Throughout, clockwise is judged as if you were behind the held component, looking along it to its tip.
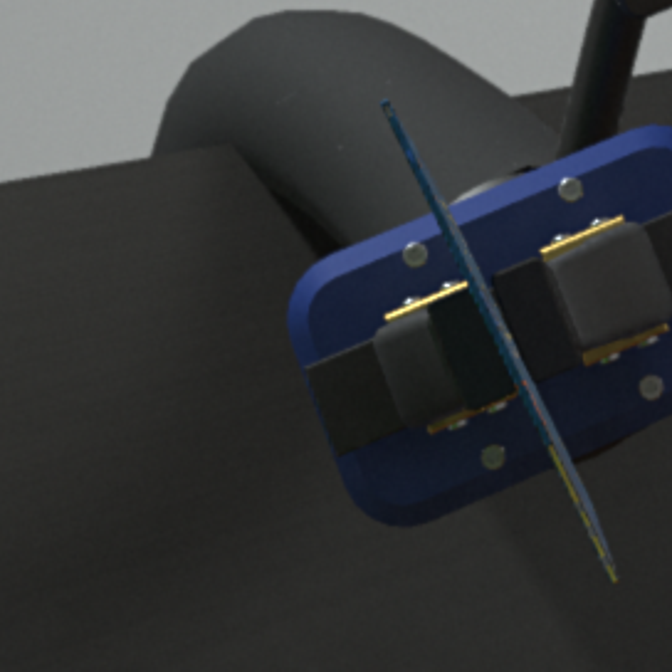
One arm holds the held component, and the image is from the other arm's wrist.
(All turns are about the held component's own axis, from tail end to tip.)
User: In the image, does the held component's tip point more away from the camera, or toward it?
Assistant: Toward
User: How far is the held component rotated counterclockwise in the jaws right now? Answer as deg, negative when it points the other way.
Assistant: -4
